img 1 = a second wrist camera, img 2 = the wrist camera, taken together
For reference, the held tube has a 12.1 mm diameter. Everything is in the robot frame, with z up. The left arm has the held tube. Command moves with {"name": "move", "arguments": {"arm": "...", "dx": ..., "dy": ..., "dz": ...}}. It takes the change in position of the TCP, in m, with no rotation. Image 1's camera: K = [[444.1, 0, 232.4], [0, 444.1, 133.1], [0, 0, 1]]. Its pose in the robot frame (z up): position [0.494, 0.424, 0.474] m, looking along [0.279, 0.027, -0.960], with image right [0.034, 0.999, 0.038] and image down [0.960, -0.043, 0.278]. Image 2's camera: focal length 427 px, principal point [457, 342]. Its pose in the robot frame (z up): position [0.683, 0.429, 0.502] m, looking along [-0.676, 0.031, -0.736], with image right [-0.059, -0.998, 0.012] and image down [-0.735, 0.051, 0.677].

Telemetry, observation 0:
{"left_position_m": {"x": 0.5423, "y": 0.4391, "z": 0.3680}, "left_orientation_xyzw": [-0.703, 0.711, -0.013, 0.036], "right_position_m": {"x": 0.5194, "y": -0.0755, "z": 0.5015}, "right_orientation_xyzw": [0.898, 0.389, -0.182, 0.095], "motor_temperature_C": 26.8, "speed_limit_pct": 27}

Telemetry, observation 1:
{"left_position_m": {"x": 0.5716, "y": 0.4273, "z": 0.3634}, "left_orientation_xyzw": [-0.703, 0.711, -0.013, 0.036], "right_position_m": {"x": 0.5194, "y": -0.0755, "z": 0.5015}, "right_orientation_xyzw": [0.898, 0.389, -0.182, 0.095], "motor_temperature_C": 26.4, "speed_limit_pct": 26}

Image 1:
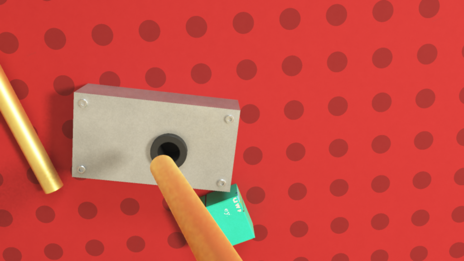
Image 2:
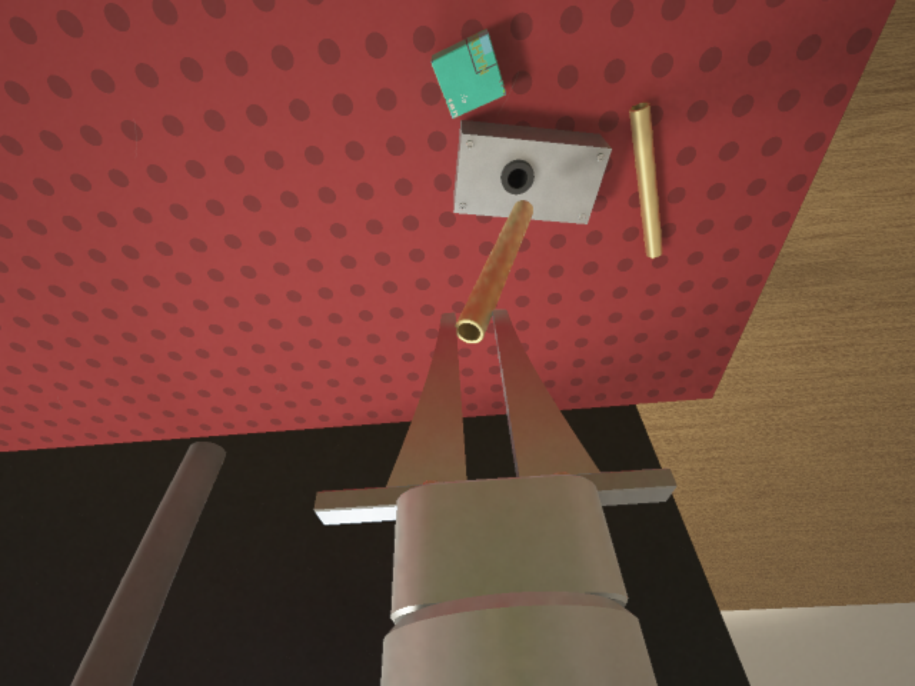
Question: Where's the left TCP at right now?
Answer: {"x": 0.5716, "y": 0.4273, "z": 0.3634}
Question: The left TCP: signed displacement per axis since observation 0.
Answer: {"x": 0.0293, "y": -0.0118, "z": -0.0046}
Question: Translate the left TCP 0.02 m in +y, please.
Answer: {"name": "move", "arguments": {"arm": "left", "dx": 0.0000, "dy": 0.0200, "dz": 0.0000}}
